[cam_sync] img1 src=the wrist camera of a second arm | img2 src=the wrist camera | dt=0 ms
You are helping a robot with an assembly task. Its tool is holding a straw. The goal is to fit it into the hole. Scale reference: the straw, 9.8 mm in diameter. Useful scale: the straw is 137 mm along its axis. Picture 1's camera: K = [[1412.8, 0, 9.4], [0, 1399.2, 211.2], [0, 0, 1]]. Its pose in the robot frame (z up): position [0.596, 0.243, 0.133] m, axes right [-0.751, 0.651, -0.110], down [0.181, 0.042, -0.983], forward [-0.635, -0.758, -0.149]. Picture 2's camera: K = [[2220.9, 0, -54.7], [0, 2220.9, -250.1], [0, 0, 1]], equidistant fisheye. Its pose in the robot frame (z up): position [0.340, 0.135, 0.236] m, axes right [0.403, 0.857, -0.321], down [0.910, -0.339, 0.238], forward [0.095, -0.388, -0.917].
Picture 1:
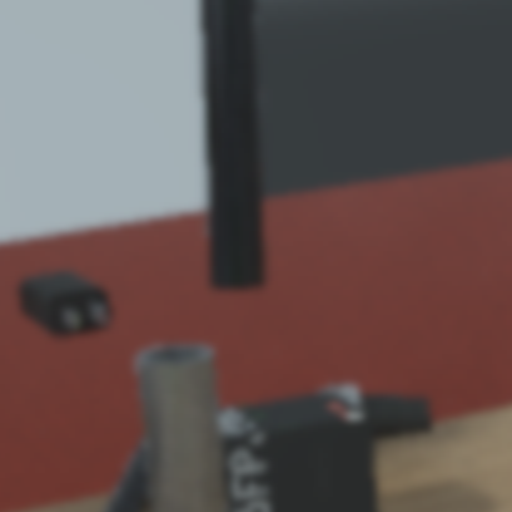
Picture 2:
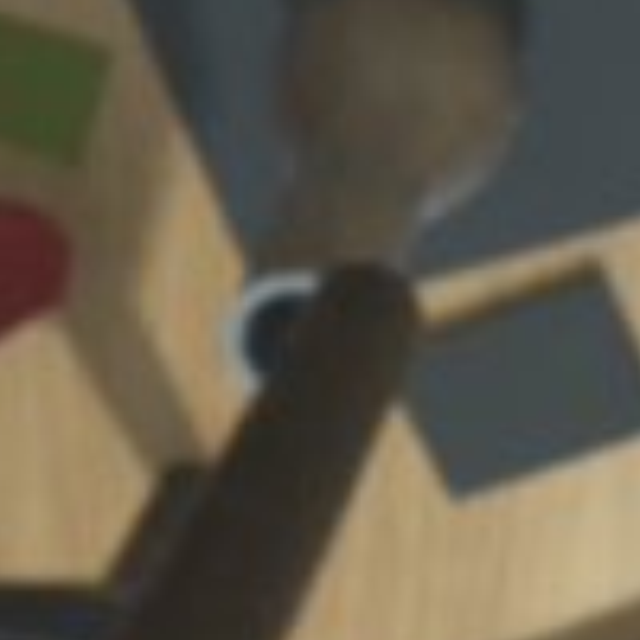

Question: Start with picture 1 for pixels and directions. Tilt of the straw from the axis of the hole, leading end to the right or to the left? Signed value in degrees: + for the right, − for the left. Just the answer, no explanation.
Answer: -3
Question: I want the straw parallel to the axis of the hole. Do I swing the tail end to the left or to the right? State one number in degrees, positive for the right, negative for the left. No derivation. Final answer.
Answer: -3
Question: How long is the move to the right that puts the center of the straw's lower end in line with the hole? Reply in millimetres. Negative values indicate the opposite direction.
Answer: -12.2
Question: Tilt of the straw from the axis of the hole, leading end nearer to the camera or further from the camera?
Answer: Nearer
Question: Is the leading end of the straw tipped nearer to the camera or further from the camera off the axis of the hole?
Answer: Nearer
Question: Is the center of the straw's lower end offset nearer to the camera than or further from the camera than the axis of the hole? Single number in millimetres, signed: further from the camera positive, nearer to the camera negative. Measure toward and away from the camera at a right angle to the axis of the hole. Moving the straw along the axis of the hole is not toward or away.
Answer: -2.5
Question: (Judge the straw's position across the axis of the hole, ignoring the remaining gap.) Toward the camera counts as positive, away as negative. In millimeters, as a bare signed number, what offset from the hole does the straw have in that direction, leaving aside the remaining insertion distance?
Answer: 2.5
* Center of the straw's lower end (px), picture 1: (237, 286)
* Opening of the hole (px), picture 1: (174, 354)
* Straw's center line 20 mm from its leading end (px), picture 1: (233, 173)
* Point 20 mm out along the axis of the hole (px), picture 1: (164, 246)
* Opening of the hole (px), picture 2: (299, 344)
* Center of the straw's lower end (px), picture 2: (364, 317)
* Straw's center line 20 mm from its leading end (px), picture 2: (311, 425)
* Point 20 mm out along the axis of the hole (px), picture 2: (253, 463)
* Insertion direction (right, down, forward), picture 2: [0.32, -0.24, 0.92]
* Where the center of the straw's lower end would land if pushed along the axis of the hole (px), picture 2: (386, 250)
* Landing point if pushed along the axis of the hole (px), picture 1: (243, 352)
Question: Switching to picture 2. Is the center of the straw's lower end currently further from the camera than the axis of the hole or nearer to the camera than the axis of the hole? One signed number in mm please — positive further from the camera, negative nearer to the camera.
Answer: -11.6
